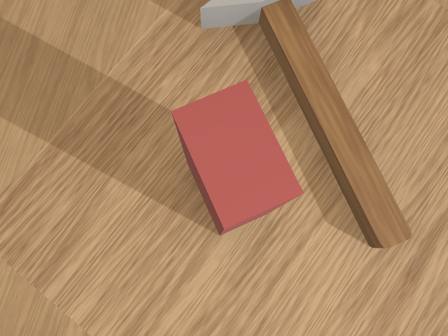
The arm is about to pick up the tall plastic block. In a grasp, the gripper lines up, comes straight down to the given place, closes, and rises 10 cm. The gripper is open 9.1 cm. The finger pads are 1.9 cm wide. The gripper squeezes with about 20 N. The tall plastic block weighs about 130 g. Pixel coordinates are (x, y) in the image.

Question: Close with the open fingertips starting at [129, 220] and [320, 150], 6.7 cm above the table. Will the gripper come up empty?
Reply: No.
